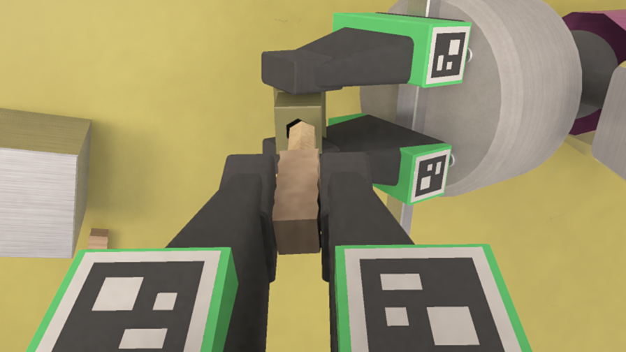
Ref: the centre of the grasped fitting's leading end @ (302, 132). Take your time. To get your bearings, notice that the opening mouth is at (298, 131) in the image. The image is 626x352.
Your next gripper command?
Tilt the grasped fitting's rear end 12° to the near side, pivoting on its tip. Twist it 3° clockwise, as seen from its rear end. Shift the grasped fitting 1 mm left and 3 mm to the far side. Then slide it straight in.
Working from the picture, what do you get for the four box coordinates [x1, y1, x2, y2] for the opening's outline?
[286, 118, 310, 143]
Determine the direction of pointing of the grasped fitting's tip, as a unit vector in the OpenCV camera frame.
[0.01, -0.60, 0.80]
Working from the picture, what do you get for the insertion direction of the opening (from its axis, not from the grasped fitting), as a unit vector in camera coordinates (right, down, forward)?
[0.01, -0.42, 0.91]
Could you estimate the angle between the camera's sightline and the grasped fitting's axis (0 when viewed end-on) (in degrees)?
31°
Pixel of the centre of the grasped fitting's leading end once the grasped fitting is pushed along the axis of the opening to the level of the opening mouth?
(303, 121)
